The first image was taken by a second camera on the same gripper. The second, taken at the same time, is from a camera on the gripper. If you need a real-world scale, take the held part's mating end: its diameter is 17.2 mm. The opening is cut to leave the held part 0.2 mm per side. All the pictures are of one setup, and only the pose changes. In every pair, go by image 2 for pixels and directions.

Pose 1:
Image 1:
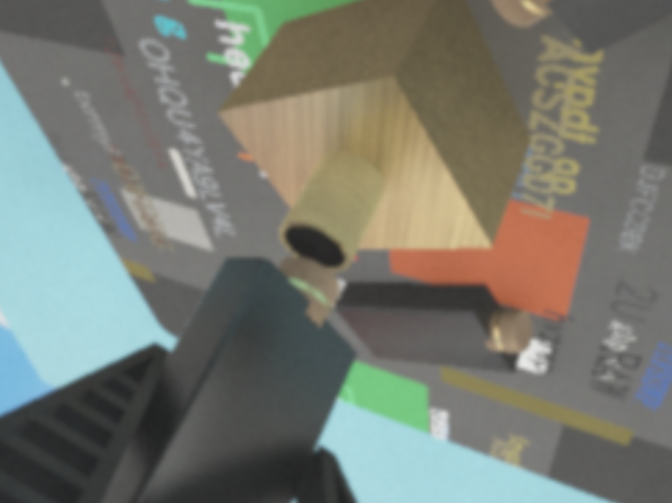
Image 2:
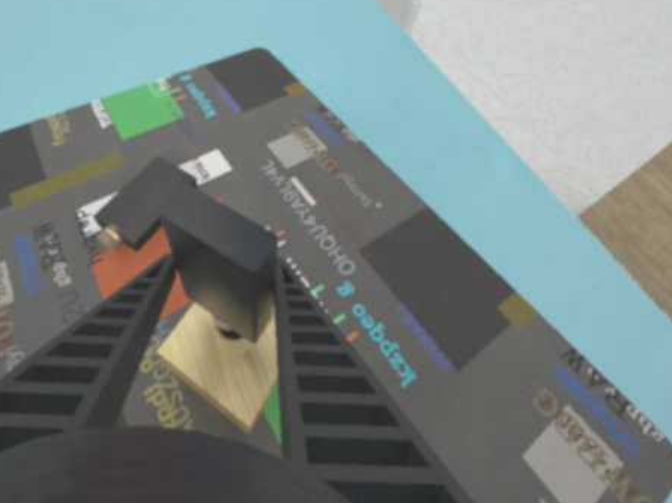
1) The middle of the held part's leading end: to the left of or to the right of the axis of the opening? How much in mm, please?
3 mm left

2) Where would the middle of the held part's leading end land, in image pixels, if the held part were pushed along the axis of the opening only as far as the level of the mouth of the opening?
(229, 316)

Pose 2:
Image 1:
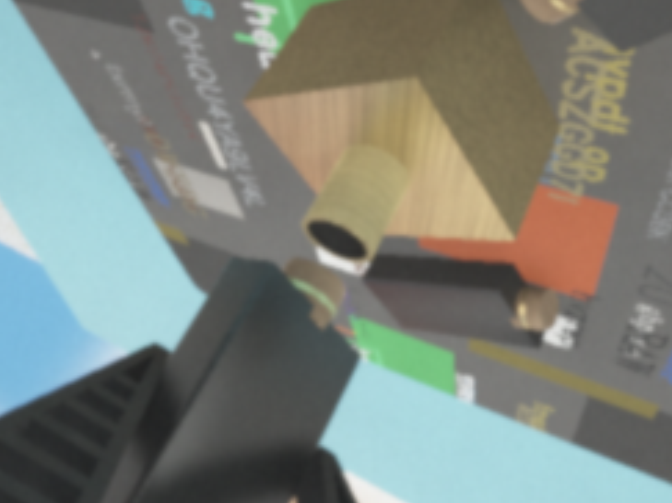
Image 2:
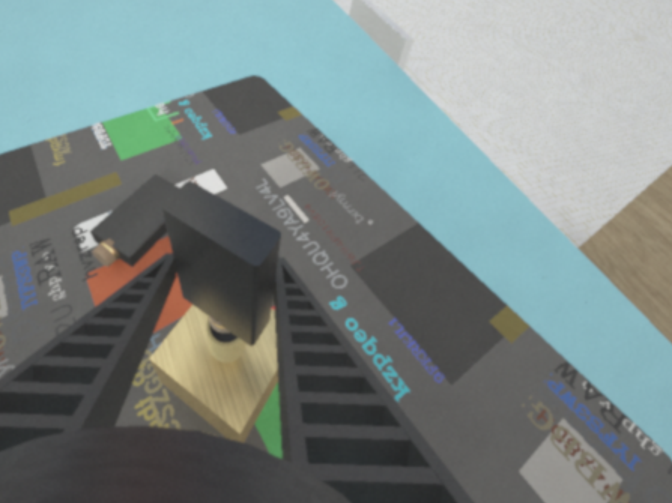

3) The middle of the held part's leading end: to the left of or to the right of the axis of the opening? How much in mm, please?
0 mm

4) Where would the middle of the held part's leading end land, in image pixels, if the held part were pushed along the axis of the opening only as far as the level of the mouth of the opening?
(226, 325)

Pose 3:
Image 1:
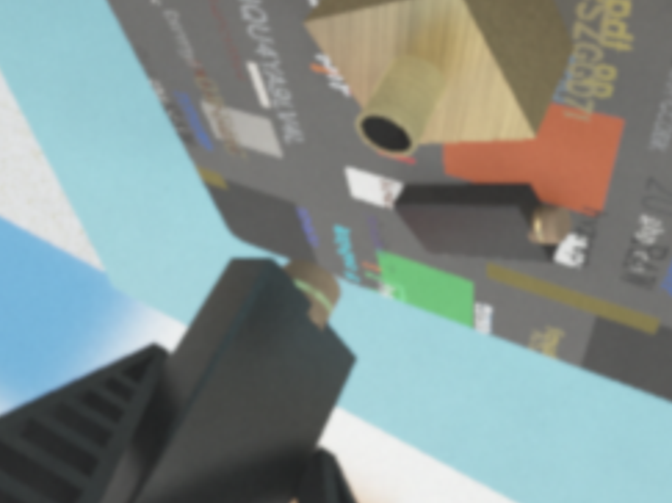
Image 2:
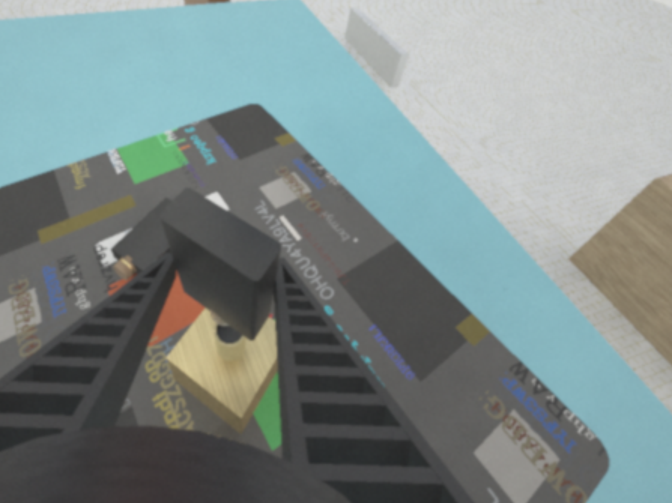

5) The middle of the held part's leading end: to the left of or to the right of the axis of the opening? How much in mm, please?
1 mm left

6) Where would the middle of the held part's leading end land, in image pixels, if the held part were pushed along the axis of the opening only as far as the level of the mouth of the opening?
(228, 352)
